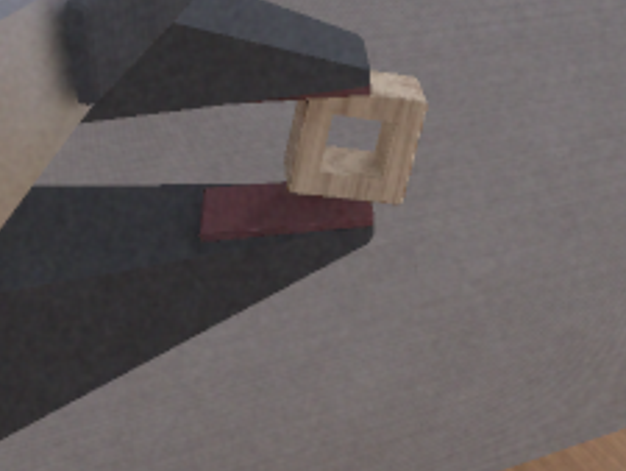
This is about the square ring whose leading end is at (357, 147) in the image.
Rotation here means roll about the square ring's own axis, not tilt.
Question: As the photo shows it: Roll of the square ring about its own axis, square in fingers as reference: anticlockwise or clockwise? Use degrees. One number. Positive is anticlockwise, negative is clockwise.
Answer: -14

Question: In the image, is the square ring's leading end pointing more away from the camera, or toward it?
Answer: toward
